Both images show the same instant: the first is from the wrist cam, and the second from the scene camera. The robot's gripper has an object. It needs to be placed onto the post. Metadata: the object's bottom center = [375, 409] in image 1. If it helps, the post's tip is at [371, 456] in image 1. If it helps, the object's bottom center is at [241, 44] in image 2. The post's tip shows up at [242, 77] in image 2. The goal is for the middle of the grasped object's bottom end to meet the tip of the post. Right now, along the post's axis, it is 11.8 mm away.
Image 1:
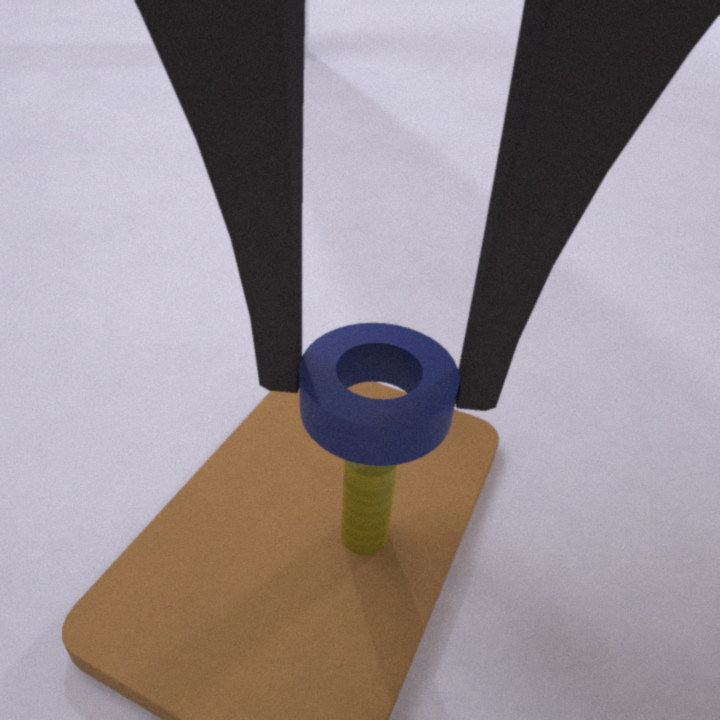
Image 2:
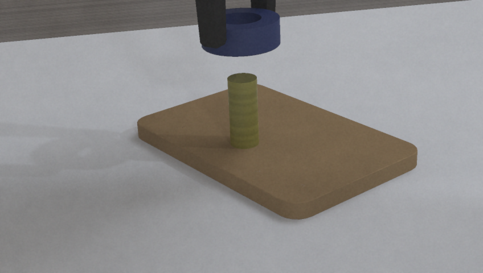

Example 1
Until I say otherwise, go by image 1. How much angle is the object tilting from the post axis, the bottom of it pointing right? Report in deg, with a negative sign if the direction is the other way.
0
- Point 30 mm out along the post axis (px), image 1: [383, 323]
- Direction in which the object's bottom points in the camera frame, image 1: [-0.05, 0.77, 0.63]
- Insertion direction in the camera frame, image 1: [-0.05, 0.78, 0.62]
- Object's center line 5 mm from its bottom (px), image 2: [240, 29]
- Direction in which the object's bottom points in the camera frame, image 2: [0.05, 0.92, 0.40]
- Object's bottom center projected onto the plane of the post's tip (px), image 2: [242, 78]
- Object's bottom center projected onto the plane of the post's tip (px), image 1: [371, 455]
